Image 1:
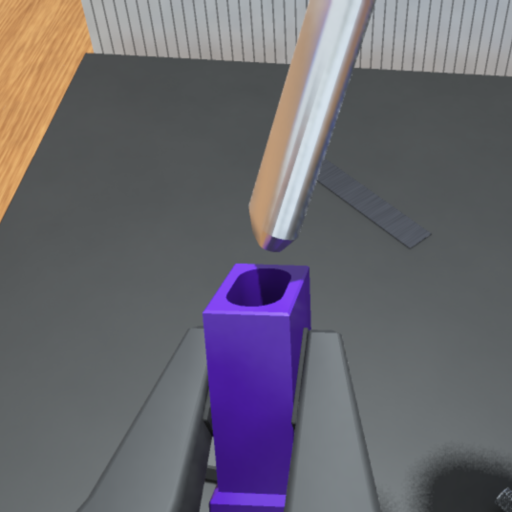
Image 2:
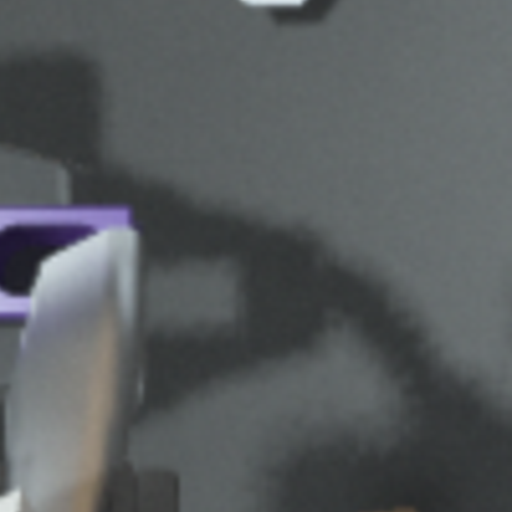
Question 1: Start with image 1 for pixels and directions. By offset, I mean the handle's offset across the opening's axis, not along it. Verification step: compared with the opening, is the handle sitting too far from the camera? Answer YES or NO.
YES
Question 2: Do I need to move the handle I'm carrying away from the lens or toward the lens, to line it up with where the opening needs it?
I need to move it toward the lens.
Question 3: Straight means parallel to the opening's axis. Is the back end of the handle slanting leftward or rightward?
It slants rightward.
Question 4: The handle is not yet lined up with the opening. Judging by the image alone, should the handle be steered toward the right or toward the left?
Toward the left
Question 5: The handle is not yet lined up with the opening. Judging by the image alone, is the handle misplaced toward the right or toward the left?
Toward the right
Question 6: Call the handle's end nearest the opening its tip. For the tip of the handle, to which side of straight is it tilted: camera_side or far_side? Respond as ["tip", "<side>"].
["tip", "far_side"]
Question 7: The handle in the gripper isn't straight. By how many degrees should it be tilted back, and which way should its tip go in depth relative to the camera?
5.0°, tip toward the camera
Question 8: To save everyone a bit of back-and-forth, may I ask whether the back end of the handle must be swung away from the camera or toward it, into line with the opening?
Away
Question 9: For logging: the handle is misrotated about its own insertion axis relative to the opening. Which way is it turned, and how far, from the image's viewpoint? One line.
counterclockwise 27.2 degrees
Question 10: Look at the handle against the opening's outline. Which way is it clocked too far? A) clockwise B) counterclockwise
B
